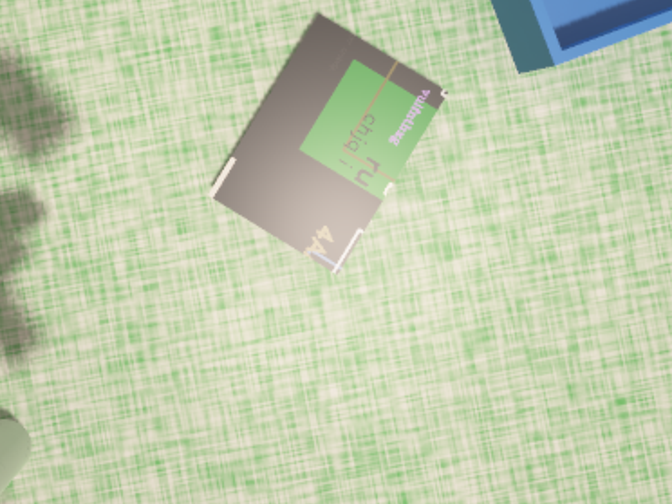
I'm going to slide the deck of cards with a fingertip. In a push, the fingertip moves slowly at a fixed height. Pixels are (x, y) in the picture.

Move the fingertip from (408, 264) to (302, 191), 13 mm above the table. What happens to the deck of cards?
It slides, and turns clockwise by about 30° (seen from above).
